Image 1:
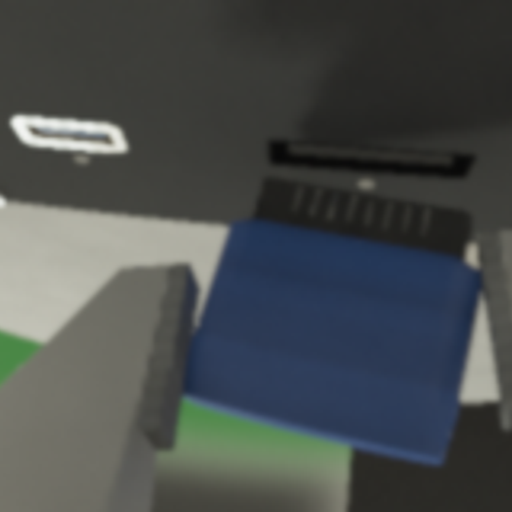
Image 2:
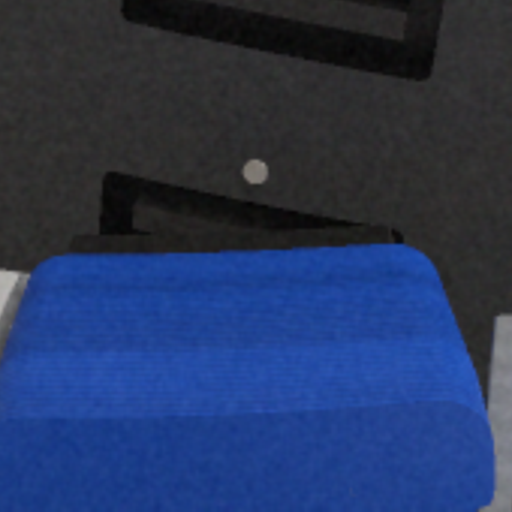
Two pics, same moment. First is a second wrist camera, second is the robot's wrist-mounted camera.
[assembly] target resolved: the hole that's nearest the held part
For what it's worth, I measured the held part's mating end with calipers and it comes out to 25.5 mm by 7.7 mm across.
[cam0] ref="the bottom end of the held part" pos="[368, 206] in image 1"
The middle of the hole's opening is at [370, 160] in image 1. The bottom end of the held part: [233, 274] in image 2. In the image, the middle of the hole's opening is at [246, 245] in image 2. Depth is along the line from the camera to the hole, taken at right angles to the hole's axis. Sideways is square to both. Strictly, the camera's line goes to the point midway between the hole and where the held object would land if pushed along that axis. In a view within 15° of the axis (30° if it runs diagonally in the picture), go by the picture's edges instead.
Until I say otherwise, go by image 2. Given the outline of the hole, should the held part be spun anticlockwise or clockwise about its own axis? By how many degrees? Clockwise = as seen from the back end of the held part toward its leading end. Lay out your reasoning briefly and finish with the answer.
Across its leading end, its midline runs from [75, 277] to [392, 265]
Matched to the hole, that would run from [74, 251] to [391, 291]
So it's rolled about 11° anticlockwise
Final answer: 11 degrees clockwise

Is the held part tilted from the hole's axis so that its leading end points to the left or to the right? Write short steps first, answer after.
Leading end at [233, 274]
20 mm back along its center line: [235, 411]
If it were straight, that would be at [177, 399]
The difference has a component of 57.5 px to the right
At about 15.89 px/mm, that's 57.5 / 15.89 = 3.6 mm
Its back end leans asin(3.6 / 20) = 10° that way, so its leading end points to the left
Final answer: Left
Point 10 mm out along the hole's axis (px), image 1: [366, 236]
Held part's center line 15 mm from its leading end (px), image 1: [337, 322]
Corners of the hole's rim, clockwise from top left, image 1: [266, 138], [479, 154], [466, 180], [268, 165]
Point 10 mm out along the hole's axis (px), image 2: [224, 295]
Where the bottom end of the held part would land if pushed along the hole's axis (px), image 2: [246, 245]
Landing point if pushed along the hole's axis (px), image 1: [370, 160]
